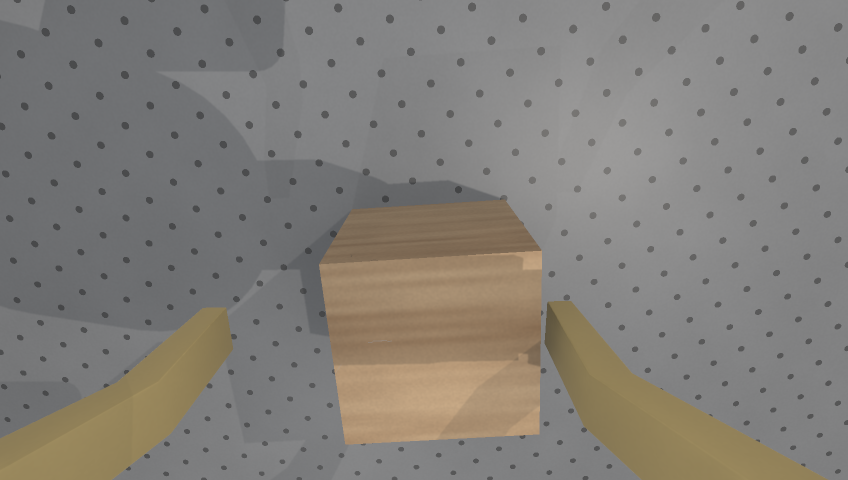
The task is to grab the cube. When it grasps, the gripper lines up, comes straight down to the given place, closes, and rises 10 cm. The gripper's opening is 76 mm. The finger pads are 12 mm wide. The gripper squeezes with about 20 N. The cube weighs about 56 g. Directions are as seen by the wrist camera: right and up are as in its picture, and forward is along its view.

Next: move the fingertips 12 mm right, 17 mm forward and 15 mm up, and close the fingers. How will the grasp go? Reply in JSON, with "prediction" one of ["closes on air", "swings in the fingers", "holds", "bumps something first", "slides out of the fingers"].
{"prediction": "holds"}

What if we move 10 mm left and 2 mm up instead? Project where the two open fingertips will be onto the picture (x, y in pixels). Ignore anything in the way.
[187, 319] and [502, 313]
